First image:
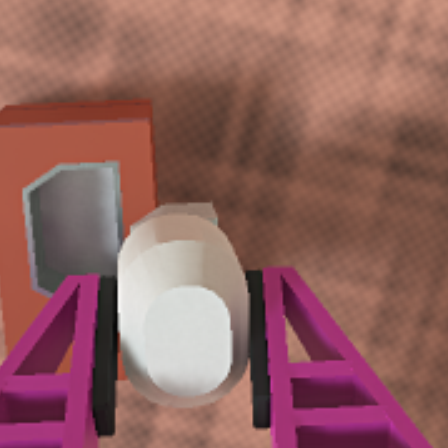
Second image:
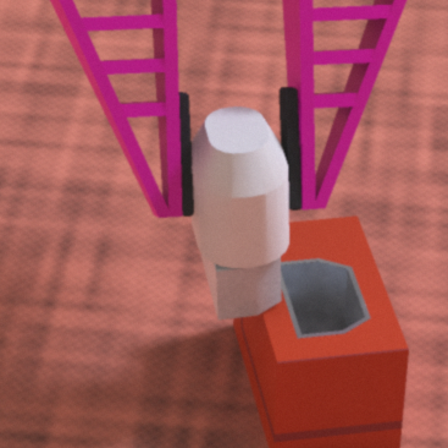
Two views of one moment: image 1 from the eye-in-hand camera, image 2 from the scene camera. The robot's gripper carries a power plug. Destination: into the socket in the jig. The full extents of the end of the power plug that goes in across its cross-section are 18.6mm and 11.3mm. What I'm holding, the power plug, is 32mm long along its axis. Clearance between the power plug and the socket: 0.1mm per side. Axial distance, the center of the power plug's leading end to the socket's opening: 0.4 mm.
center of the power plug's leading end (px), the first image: (173, 269)
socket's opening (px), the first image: (75, 237)
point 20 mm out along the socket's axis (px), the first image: (62, 276)
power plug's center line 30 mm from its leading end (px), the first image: (187, 337)
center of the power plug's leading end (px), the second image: (241, 282)
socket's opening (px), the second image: (323, 296)
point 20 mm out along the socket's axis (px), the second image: (328, 200)
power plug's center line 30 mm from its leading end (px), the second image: (237, 138)
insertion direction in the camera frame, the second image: [-0.01, 0.80, 0.60]
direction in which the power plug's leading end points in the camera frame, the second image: [0.04, 0.79, 0.61]
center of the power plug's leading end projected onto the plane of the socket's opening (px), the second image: (241, 284)
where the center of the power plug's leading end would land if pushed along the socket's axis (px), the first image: (173, 268)
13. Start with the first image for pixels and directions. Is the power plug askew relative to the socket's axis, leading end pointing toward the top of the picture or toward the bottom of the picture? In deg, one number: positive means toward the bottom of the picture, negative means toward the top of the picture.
0
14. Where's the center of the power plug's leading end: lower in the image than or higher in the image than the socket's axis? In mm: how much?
lower, 5 mm
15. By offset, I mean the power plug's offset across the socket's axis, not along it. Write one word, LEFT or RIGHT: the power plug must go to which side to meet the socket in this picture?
LEFT
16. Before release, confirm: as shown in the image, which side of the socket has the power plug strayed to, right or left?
Right
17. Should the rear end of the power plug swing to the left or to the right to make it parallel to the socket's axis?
left
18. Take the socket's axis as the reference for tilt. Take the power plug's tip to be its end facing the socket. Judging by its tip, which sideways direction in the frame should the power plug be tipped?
Right
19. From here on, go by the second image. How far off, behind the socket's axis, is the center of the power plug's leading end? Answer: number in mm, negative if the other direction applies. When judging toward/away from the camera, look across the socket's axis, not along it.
2
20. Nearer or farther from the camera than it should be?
farther
